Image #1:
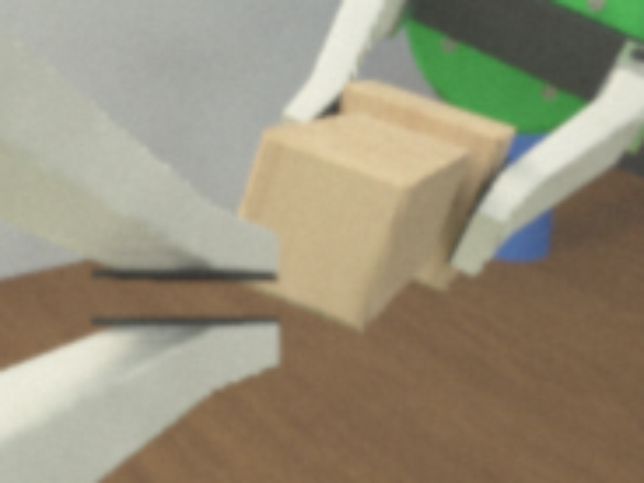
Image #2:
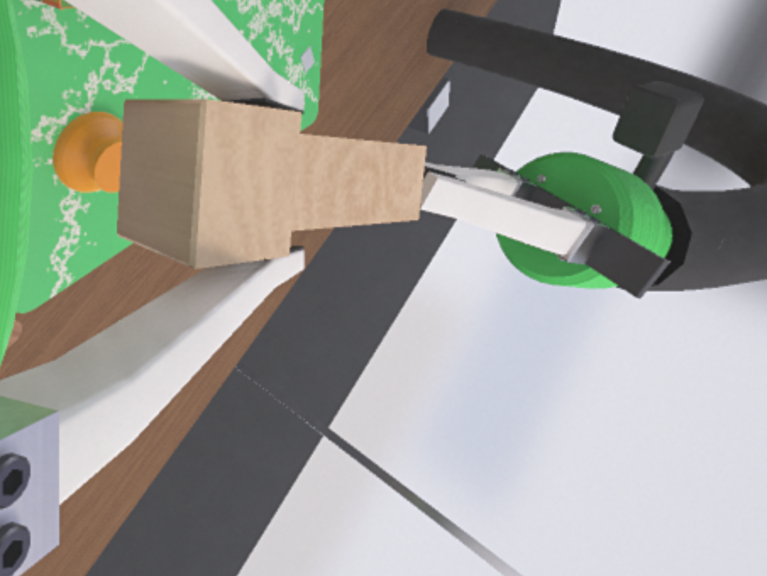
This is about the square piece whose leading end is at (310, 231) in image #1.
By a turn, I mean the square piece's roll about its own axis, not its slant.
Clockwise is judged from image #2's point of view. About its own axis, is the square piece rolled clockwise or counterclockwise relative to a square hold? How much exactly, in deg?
clockwise, 7°
